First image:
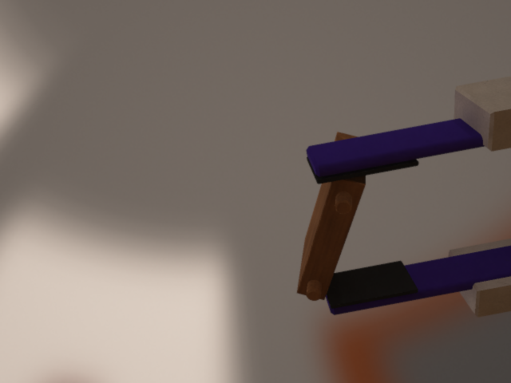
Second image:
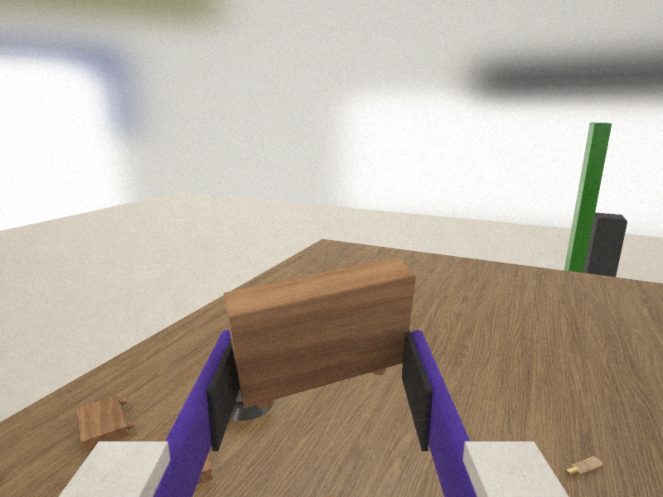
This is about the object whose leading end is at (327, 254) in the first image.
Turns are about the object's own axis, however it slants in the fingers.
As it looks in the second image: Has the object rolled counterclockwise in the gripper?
yes
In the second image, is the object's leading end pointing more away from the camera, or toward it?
away
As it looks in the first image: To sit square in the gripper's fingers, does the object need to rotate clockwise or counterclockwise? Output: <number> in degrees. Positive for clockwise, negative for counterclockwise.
-20
